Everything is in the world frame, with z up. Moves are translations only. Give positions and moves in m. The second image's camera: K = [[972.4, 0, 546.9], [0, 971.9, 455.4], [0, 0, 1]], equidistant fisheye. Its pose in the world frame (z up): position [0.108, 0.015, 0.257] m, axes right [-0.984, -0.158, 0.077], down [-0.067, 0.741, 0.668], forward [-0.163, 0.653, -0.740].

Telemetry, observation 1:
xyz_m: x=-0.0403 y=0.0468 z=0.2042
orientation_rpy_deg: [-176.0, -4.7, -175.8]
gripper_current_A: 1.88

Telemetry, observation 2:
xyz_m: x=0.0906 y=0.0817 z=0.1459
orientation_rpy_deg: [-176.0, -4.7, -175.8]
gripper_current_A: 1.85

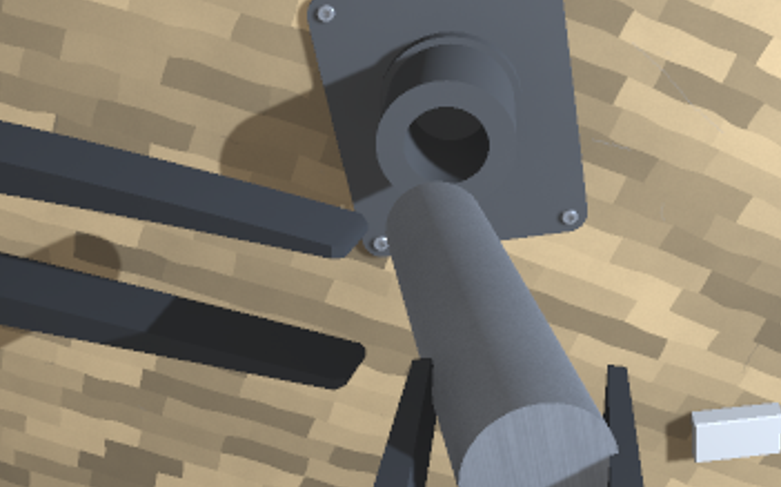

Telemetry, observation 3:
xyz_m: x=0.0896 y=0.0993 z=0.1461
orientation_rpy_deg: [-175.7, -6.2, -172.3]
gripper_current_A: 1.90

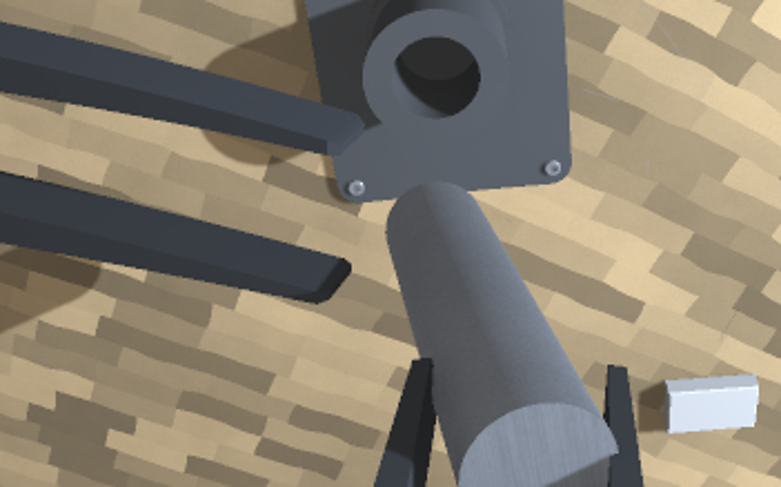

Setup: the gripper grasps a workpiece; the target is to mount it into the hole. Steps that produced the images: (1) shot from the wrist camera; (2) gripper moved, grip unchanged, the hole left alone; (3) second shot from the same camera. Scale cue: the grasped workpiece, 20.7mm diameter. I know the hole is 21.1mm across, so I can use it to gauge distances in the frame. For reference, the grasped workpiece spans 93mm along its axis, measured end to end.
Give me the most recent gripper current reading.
1.90 A

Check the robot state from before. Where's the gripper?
x=0.0896 y=0.0993 z=0.1461

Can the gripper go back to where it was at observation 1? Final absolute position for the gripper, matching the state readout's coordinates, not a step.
x=-0.0403 y=0.0468 z=0.2042

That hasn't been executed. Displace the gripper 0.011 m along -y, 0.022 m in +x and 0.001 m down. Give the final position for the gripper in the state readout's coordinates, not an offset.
x=0.1116 y=0.0883 z=0.1451
